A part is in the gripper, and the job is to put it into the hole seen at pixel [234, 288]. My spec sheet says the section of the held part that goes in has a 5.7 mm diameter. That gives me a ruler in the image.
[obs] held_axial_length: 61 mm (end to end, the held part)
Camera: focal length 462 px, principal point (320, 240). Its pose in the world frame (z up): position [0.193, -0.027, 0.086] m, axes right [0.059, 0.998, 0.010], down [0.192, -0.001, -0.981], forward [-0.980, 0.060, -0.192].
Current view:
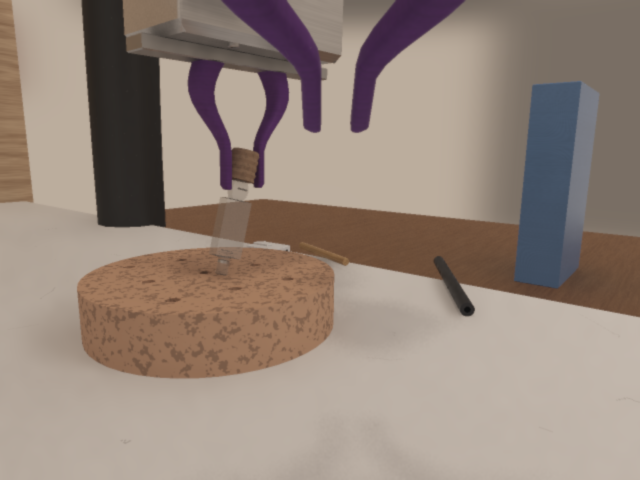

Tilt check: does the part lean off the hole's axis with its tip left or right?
left
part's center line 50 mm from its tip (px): (241, 172)
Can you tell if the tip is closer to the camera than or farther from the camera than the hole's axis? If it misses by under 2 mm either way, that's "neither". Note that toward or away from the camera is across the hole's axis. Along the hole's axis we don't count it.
farther
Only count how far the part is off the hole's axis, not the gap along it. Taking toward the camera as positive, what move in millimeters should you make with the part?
21 mm
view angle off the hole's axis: 73.2°
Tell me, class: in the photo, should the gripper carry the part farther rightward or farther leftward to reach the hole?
It should carry it farther rightward.
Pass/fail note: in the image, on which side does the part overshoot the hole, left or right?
Left
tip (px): (221, 274)
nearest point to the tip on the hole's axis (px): (234, 286)
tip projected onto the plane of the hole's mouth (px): (221, 276)
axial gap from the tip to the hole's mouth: 1 mm
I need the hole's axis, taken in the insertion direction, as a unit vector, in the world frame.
[0.00, 0.00, -1.00]
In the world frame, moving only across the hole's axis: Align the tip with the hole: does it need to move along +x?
yes
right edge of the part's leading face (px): (227, 275)
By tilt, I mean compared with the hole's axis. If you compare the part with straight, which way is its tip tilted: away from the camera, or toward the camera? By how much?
Toward the camera, 9.3 degrees
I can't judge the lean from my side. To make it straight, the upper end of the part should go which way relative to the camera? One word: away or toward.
toward
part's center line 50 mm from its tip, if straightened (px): (217, 169)
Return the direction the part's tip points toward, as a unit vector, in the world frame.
[0.19, -0.20, -0.96]
